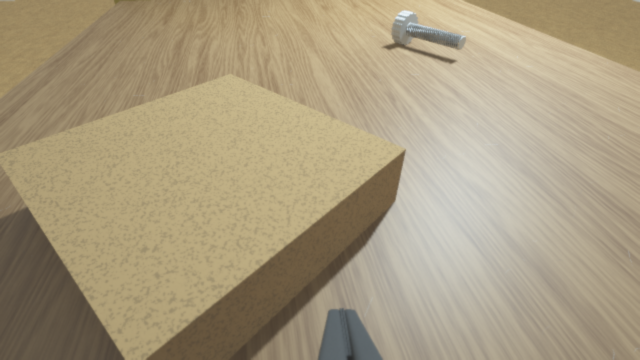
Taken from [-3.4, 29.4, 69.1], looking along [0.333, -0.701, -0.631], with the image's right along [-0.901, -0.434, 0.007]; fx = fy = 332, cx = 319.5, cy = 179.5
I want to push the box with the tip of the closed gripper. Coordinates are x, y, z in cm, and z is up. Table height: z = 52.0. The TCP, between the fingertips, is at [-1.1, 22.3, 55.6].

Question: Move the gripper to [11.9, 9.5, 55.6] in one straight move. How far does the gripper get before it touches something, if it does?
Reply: About 3.9 cm

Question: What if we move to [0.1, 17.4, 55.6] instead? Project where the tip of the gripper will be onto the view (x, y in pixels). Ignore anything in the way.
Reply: [356, 228]

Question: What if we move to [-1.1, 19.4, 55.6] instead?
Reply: [366, 265]

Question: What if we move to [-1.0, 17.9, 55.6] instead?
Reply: [373, 242]

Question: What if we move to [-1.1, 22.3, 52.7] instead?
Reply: [338, 345]

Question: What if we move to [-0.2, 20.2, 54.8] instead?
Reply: [340, 279]
